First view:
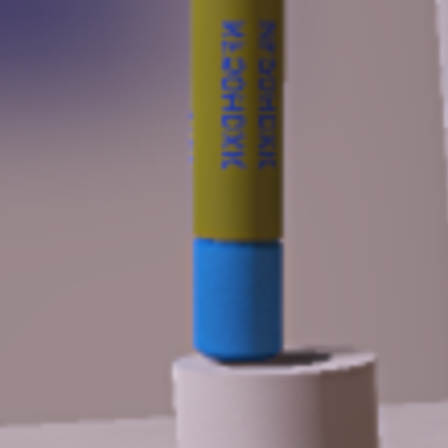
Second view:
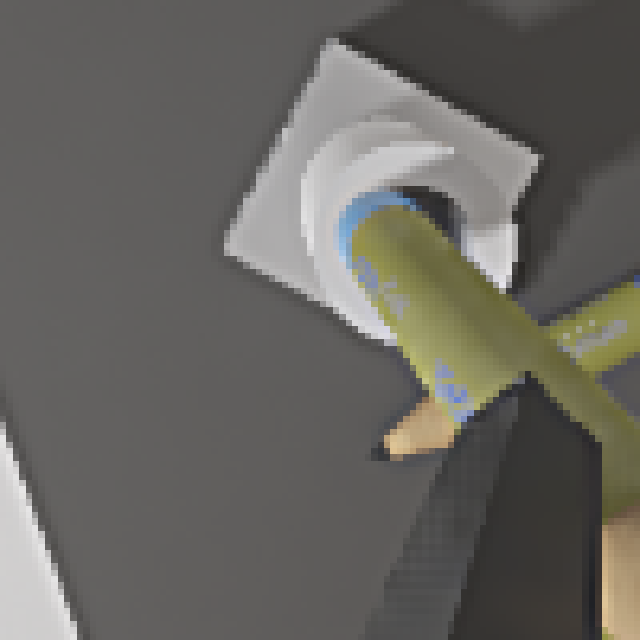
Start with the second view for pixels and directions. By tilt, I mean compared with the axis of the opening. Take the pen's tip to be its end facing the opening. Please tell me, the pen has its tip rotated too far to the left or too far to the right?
Too far to the left.

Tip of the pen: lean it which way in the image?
Right

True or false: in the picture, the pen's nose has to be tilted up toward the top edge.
False

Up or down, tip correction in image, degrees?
Down 2.5°

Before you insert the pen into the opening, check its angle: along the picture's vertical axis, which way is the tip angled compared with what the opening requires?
Up

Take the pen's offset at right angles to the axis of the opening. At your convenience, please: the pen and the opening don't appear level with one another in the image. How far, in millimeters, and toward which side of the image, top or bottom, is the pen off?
Toward the top, 1.4 mm

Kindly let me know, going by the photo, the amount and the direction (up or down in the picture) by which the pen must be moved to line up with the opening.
Down, 1.4 mm

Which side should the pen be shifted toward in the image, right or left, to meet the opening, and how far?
Right, 4.3 mm
